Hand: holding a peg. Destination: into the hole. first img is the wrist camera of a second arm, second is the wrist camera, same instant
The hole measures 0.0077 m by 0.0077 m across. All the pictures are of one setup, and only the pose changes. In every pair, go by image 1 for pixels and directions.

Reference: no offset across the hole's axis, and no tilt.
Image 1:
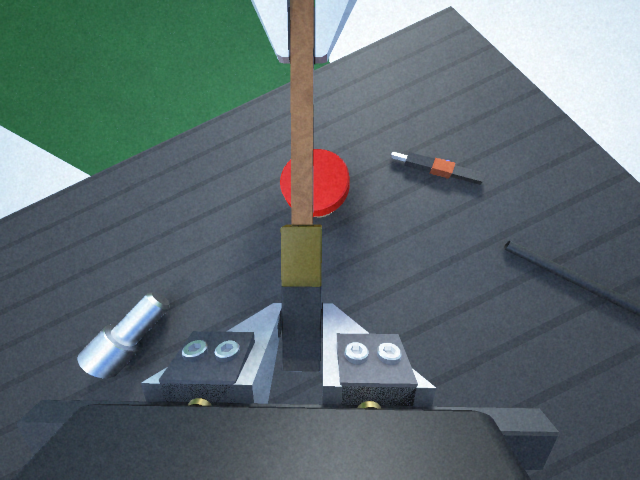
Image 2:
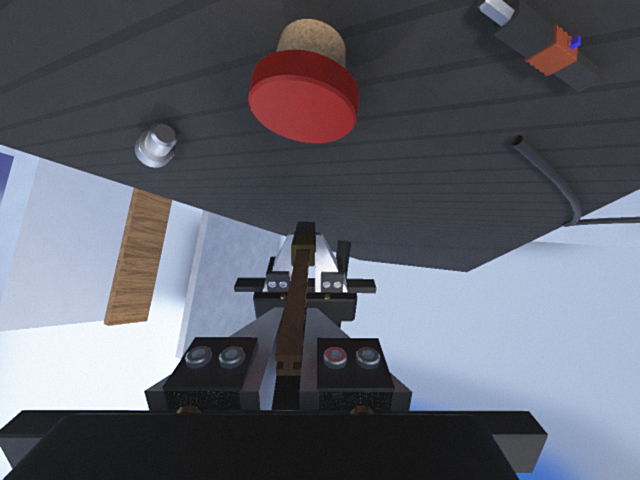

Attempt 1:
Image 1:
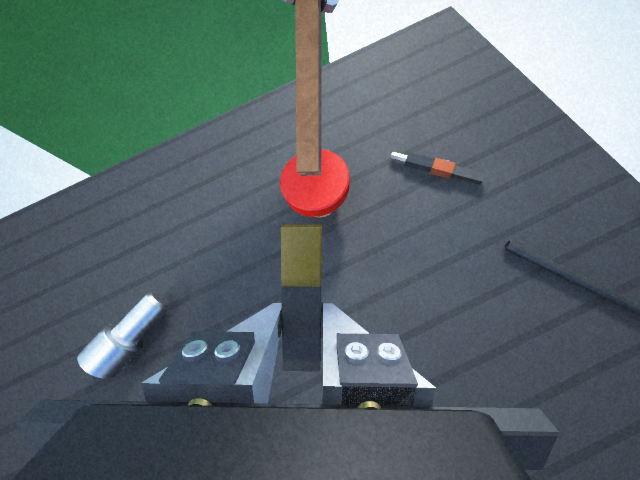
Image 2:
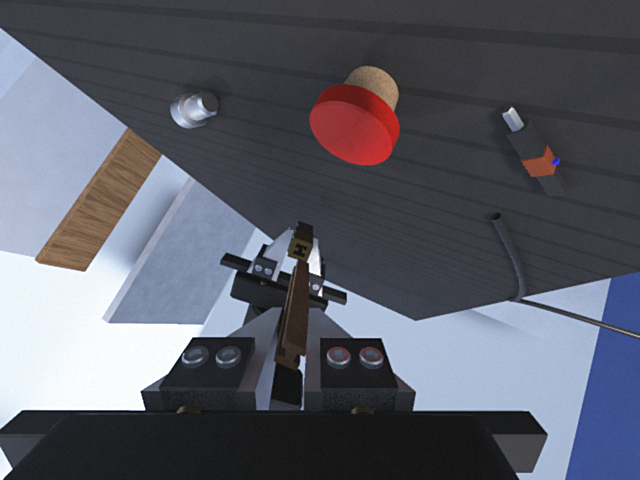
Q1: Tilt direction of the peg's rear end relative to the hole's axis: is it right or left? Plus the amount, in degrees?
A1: 0°
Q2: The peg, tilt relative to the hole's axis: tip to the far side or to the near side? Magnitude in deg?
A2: Near side, 4°
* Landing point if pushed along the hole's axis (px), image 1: [309, 226]
